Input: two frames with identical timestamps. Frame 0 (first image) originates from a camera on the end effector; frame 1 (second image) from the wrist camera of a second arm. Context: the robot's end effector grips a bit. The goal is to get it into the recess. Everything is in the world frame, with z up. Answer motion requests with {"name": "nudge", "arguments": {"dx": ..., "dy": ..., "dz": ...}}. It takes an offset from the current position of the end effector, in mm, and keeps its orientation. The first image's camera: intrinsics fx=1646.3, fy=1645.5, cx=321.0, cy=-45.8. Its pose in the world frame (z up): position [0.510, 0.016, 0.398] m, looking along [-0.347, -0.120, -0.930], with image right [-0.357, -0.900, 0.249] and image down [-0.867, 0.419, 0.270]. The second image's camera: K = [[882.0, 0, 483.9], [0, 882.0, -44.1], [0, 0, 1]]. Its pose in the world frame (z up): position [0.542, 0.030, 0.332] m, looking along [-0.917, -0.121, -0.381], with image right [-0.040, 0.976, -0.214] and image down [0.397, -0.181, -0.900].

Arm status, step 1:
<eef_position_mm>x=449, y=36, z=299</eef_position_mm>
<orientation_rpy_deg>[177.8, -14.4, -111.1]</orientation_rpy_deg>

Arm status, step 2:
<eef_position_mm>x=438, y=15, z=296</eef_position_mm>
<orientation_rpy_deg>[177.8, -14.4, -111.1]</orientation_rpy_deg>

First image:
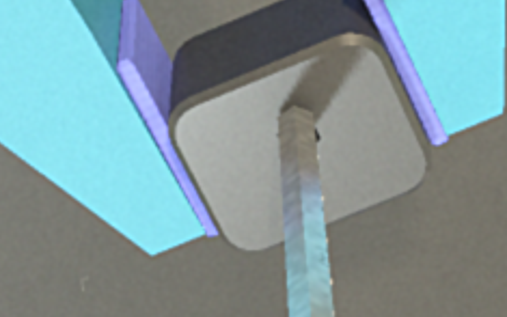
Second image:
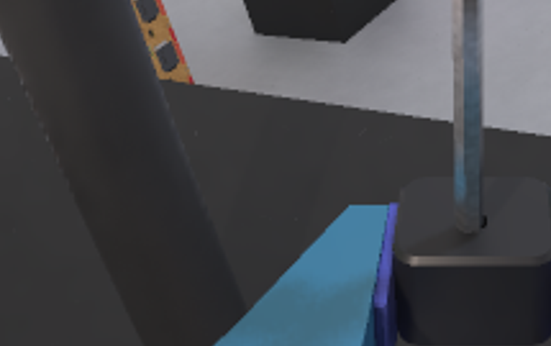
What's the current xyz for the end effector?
x=438, y=15, z=296
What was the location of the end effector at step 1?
x=449, y=36, z=299
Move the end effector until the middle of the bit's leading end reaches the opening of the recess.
{"name": "nudge", "arguments": {"dx": -2, "dy": 0, "dz": -1}}
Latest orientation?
[177.8, -14.4, -111.1]
